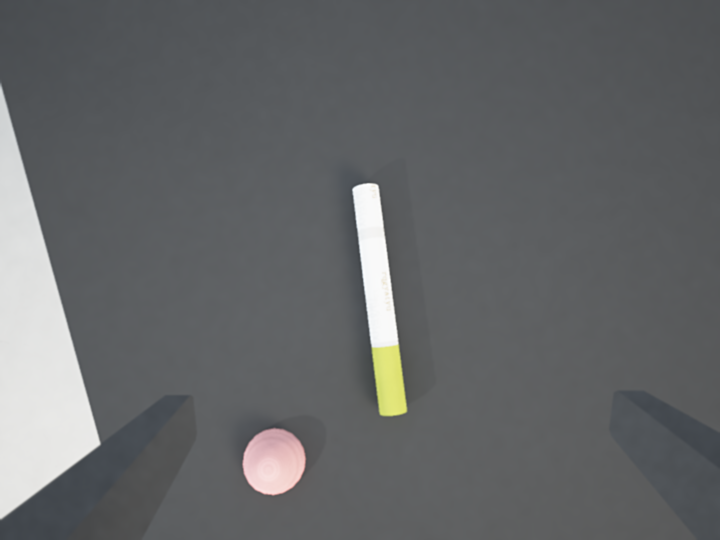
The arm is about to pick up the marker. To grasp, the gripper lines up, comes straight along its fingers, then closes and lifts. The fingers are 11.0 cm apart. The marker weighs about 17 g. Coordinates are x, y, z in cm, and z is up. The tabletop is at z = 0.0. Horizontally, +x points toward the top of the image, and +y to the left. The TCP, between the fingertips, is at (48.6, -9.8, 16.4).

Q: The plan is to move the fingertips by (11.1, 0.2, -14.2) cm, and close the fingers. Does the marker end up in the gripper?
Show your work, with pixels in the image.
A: Open fingertips: (286, 180) and (467, 178)
Their height above the table: 2.3 cm
Way in: clear.
Between the pads: nothing. They close 0.4 cm short of it.
Answer: No
